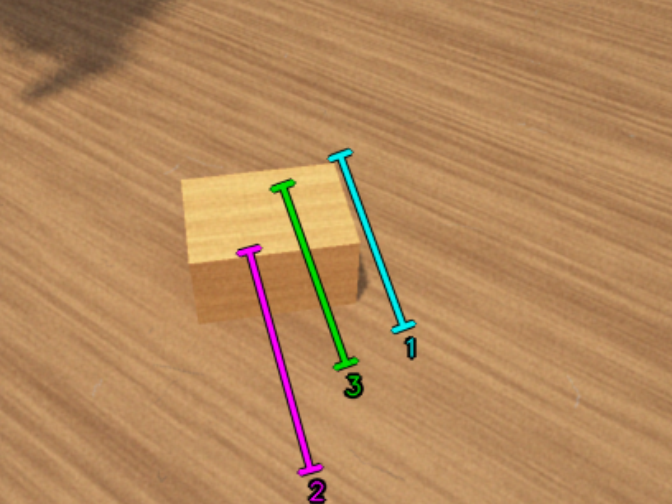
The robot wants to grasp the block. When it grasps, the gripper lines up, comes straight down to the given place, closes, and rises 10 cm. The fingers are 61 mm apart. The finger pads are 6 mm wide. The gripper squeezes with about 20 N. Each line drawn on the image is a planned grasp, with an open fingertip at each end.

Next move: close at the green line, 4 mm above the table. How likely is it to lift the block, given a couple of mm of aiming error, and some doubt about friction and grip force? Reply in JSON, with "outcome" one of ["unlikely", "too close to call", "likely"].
{"outcome": "likely"}
